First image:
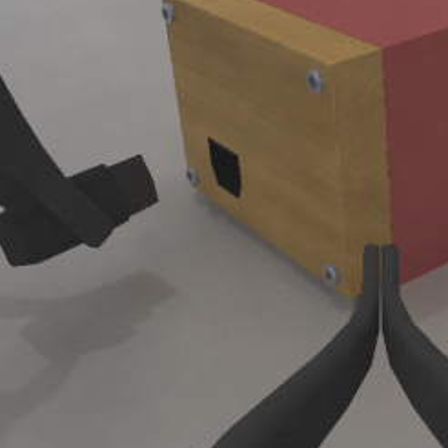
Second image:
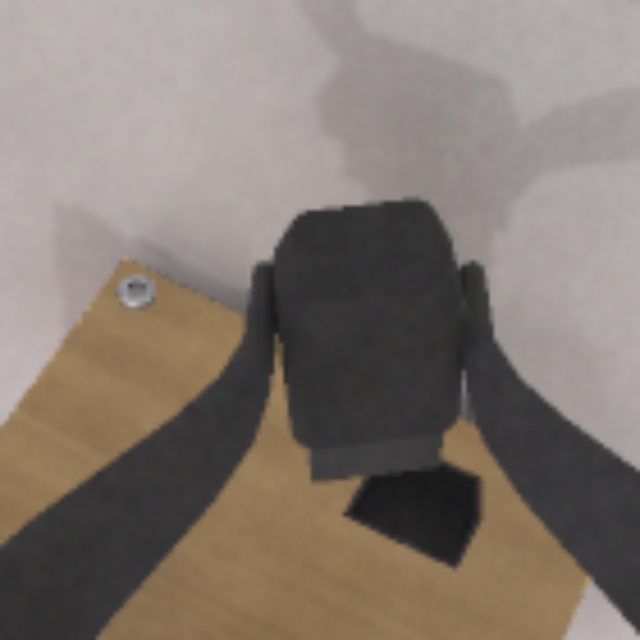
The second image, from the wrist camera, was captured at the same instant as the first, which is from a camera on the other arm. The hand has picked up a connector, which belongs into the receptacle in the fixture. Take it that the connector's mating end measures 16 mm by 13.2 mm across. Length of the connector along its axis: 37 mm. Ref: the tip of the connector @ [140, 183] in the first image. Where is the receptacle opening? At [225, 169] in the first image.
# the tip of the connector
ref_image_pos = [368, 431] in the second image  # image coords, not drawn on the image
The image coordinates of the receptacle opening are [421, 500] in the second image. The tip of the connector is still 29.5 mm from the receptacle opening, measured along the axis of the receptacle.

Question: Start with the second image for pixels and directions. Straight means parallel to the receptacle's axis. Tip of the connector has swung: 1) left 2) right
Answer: 2
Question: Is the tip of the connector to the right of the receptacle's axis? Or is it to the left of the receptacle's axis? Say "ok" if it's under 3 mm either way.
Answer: Left
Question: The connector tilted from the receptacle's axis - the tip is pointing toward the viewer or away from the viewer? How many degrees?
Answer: 1° toward
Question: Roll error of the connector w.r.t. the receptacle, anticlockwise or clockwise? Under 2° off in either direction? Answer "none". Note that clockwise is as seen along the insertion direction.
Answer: Anticlockwise
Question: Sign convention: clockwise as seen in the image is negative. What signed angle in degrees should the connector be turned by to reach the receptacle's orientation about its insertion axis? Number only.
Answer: -34
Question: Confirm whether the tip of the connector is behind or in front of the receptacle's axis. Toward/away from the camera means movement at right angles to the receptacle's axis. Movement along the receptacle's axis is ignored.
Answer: In front
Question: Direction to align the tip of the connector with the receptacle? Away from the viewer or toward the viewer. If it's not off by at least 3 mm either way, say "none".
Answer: Away
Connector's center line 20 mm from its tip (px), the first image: [73, 212]
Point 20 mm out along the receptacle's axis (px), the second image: [444, 438]
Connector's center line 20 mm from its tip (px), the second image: [368, 342]
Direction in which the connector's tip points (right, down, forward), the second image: [0.00, 0.70, 0.72]
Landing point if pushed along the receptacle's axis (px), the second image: [343, 525]
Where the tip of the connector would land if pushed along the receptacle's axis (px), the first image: [236, 150]
